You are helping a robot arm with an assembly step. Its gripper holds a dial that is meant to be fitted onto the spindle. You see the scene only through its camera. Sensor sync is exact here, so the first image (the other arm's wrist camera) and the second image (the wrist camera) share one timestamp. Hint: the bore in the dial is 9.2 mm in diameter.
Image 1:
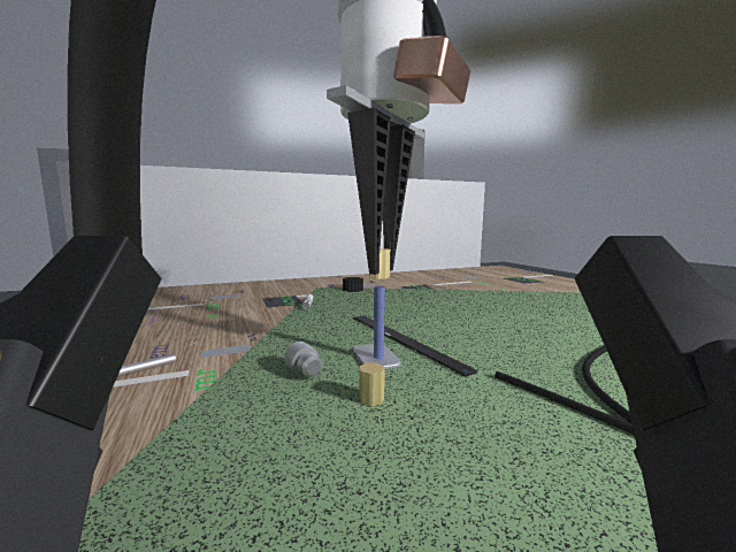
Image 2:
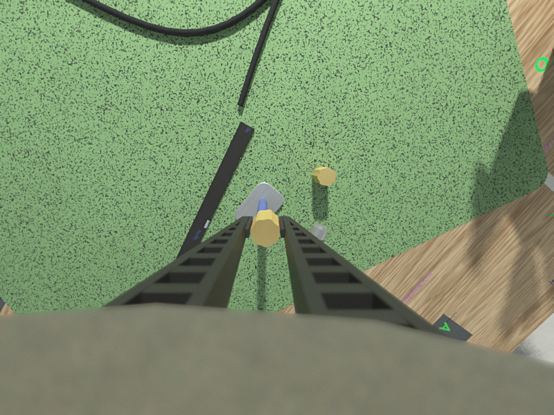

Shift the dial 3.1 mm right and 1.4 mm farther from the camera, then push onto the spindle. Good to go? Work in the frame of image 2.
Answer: Not yet. That move goes the wrong way. Shift the dial 3.1 mm left and 1.4 mm farther from the camera. Then push it straight on.
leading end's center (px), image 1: (379, 277)
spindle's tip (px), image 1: (379, 286)
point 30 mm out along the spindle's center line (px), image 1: (379, 250)
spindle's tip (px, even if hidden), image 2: (261, 219)
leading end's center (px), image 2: (266, 221)
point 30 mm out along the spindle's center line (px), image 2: (260, 234)
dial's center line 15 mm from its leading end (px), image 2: (265, 228)
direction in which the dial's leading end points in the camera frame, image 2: [0.00, -0.18, 0.98]
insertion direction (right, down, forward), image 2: [-0.03, -0.18, 0.98]
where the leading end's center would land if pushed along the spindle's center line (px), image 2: (266, 217)
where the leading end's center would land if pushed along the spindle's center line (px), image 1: (378, 287)
